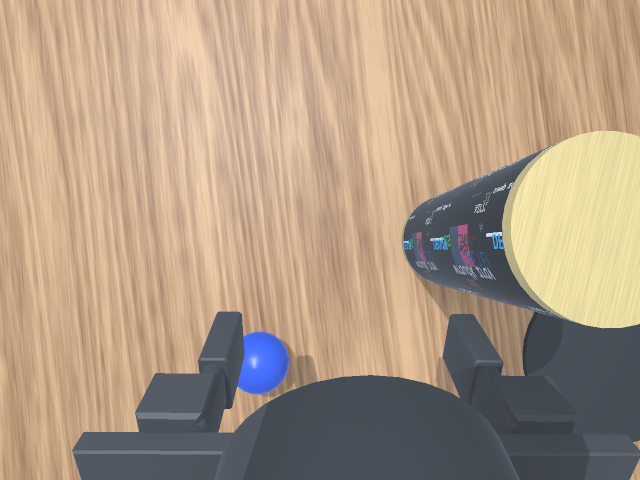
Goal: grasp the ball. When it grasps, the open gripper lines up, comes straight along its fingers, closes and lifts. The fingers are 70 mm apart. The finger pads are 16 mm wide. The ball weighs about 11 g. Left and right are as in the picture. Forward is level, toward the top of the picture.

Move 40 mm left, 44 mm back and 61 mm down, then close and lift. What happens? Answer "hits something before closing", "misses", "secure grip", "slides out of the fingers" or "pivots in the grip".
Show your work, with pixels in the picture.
Open fingertips: (183, 399) and (325, 400)
Their height above the table: 39 mm
Way in: clear.
Between the pads: nothing. They close 9 mm short of it.
Answer: misses
